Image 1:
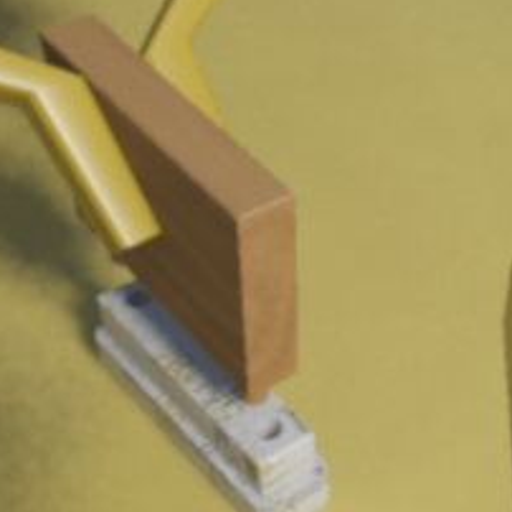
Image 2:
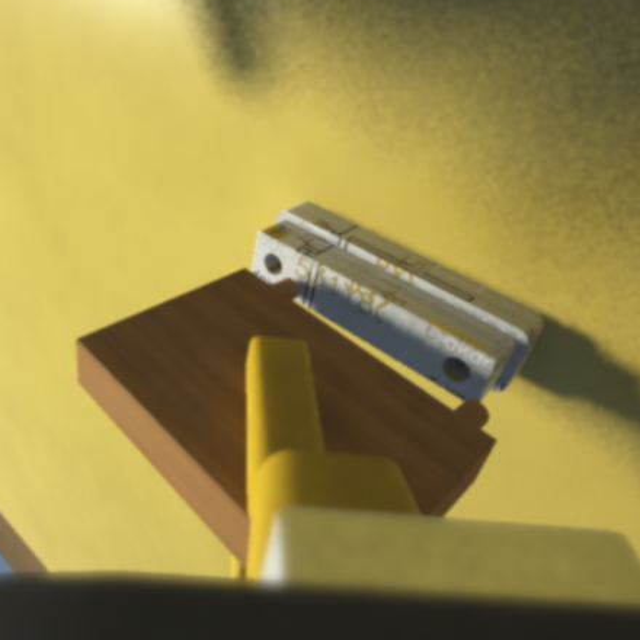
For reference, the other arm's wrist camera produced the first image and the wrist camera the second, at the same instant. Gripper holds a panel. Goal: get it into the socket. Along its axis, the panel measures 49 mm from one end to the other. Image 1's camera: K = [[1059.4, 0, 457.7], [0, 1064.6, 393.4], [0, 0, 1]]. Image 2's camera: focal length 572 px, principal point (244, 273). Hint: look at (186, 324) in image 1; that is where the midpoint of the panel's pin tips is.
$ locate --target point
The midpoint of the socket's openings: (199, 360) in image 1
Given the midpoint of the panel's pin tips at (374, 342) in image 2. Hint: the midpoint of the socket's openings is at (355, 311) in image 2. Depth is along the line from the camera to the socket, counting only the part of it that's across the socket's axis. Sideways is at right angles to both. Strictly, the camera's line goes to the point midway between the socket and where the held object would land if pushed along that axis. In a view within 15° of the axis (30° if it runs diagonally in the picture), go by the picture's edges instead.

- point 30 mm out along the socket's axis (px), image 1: (178, 233)
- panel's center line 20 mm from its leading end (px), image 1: (176, 246)
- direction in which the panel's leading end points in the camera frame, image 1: [-0.11, 0.64, 0.76]
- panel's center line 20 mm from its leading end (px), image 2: (308, 385)
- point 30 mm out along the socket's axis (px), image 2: (262, 380)
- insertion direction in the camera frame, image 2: [0.66, -0.35, 0.66]
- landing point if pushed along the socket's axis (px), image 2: (382, 335)
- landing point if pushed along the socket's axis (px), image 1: (188, 336)
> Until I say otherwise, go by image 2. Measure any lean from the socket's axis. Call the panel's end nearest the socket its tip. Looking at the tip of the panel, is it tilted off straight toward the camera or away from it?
Toward
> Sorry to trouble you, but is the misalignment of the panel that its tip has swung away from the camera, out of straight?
No
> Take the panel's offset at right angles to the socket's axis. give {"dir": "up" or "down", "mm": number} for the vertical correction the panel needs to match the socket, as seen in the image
{"dir": "up", "mm": 7.0}
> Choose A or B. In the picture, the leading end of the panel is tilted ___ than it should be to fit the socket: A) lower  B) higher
A
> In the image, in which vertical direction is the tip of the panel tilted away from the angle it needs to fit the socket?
Down
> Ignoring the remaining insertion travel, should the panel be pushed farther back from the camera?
Yes.
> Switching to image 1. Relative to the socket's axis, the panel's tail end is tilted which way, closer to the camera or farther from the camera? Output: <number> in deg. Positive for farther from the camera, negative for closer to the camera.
-4
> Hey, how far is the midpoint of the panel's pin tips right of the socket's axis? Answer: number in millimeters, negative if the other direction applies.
-1.3
